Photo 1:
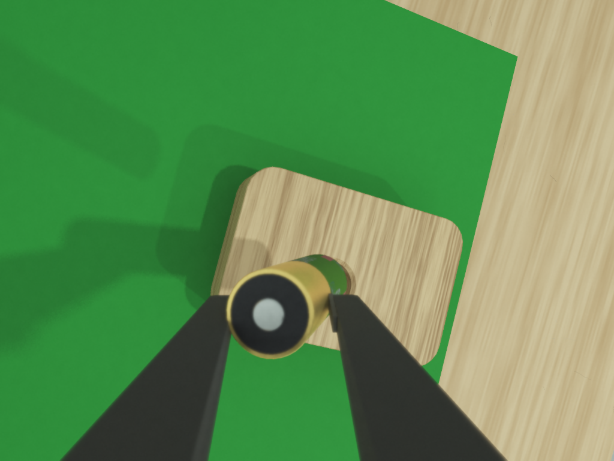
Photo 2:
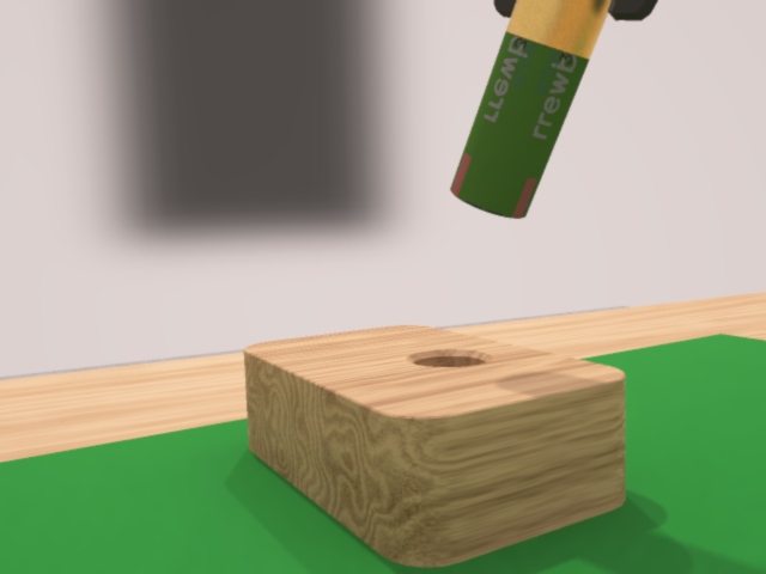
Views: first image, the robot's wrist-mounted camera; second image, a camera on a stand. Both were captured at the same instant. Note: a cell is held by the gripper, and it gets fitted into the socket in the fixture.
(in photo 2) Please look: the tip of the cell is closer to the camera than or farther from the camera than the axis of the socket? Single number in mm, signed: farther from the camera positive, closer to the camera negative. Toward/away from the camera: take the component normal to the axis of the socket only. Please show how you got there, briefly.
Photo 2: leading end at [487, 202], socket at [448, 357]
Photo 1: leading end at [318, 283], socket at [329, 285]
Let g be the gap along the axis, d the offset away from photo 2's camera, and s the offset to the right in photo 2
s ≈ 11.5 mm
In photo 2 it looks 40.2 mm out along the axis: 0.98 g + 0.21 d - 0.01 s = 40.2
In photo 1 it looks -4.2 mm out along the axis: 0.32 g + 0.78 d - 0.54 s = -4.2
Solving: g = 44.5 mm, d = -15.7 mm
So: -15.7
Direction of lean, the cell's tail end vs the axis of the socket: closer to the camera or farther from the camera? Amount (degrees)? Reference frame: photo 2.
closer, 16°
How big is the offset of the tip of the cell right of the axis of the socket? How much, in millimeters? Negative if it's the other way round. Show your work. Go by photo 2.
Leading end at [487, 202], socket at [448, 357]
Gap along the axis ≈ 44.4 mm
Pushed straight in, it lands at [490, 369]
Its miss has a component of 41.3 px right
Scale that way ≈ 3.6 px/mm
Offset = 41.3 / 3.6 = 11.5 mm
So: +11.5
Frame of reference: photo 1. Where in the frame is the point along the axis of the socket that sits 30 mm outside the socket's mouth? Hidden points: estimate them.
[353, 292]
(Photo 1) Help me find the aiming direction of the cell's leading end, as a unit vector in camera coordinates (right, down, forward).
[0.18, -0.01, 0.98]
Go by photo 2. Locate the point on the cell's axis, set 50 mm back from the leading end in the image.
[562, 5]
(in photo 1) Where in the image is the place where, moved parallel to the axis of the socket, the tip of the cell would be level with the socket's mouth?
[289, 274]
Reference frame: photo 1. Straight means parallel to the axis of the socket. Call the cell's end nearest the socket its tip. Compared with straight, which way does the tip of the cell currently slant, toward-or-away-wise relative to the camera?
Away from the camera
